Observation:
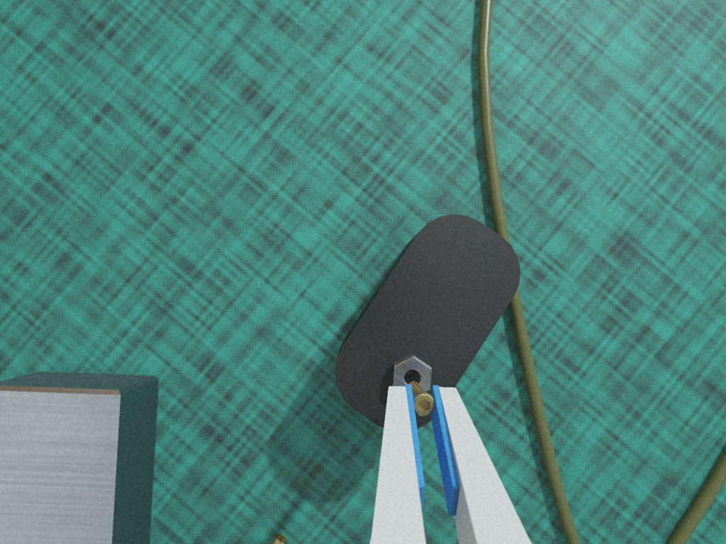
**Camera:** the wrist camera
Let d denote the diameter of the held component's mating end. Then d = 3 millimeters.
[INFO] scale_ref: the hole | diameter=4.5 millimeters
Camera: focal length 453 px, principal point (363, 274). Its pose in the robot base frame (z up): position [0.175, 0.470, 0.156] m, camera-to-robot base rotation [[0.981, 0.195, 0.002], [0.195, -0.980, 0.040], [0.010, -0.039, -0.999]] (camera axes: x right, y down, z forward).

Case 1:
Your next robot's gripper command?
Move the held component 1 mm up in the image. Then push it straight in.
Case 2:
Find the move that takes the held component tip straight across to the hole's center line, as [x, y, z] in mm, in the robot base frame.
[0.3, 1.0, 0.0]
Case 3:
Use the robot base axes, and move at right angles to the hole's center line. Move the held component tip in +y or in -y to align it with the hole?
+y
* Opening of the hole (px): (412, 378)
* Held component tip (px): (413, 386)
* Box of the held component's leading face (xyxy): [407, 380, 419, 392]
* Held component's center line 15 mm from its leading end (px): (421, 400)
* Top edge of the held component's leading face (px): (413, 380)
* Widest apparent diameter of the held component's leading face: 12 px
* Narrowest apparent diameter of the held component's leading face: 12 px
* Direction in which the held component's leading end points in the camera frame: [0.00, 0.06, 1.00]
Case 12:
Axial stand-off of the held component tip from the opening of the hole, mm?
Can't tell exactly from nearly end-on: about 3 to 17 mm. A side view would settle it.
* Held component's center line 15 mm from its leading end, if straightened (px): (422, 401)
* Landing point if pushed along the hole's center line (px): (410, 381)
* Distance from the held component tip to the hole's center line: 1 mm
